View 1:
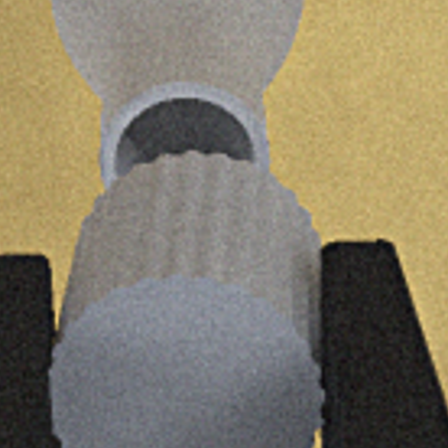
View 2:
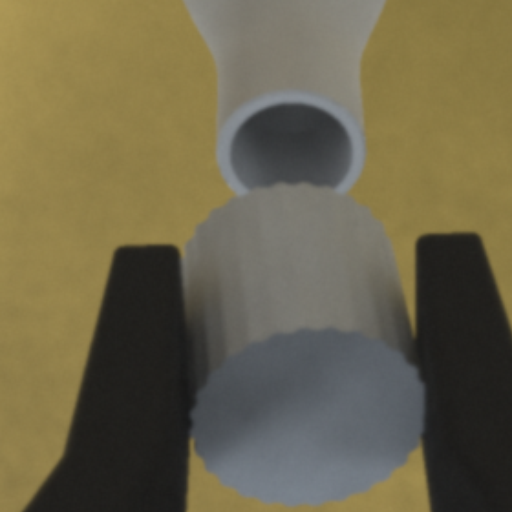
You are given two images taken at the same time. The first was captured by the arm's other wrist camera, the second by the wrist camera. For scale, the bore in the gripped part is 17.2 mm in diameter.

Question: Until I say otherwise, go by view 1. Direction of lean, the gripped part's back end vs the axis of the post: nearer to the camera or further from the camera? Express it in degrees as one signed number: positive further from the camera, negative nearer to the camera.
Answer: 0

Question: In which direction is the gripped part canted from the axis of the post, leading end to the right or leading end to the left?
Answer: right

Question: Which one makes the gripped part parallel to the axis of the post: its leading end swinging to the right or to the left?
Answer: left

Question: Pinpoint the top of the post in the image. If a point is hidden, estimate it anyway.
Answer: (185, 162)

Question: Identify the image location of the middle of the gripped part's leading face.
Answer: (199, 265)

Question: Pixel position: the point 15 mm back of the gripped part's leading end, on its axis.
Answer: (189, 355)

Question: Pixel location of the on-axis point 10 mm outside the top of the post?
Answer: (187, 209)

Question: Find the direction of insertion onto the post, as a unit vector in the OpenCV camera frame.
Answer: [-0.03, -0.43, 0.90]

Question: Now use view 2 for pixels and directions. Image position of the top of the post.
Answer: (291, 154)

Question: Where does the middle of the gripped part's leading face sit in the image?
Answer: (287, 271)

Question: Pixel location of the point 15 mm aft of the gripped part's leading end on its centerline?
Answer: (302, 371)

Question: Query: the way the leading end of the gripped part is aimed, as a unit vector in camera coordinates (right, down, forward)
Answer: [-0.11, -0.58, 0.81]

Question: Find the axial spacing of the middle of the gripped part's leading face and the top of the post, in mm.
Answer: 20.4

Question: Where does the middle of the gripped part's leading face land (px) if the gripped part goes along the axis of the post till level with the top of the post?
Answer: (283, 153)

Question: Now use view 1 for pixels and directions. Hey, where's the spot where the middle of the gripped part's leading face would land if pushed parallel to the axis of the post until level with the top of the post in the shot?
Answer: (194, 164)

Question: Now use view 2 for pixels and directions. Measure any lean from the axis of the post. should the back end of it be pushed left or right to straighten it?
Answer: left

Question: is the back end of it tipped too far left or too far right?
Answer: right

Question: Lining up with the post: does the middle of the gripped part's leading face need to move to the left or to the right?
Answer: right

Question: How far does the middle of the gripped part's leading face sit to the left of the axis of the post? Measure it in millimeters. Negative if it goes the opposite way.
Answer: 0.8
